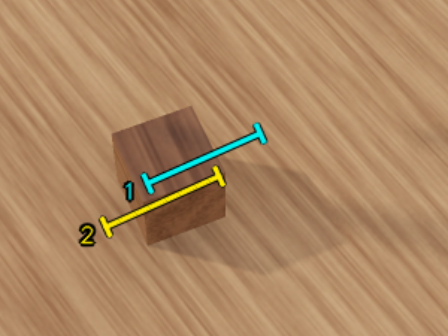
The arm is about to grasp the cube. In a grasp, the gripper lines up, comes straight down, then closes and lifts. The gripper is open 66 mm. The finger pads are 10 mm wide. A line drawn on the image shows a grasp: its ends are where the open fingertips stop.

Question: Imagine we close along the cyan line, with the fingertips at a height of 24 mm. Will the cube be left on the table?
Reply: Yes.
